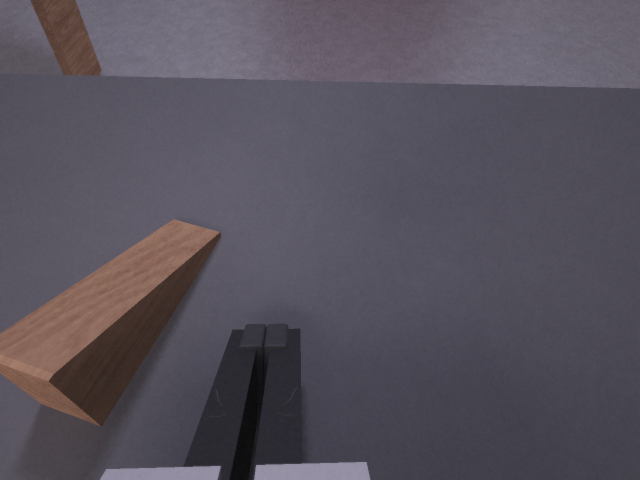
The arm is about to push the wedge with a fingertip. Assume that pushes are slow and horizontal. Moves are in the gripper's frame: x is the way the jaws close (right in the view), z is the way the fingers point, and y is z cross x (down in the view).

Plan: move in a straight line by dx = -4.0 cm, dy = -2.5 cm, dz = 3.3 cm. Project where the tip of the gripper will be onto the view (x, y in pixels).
(170, 258)

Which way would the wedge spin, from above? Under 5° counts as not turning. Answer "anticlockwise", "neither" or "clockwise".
anticlockwise

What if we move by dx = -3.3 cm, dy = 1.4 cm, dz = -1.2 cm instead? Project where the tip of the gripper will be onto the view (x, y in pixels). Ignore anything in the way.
(156, 421)
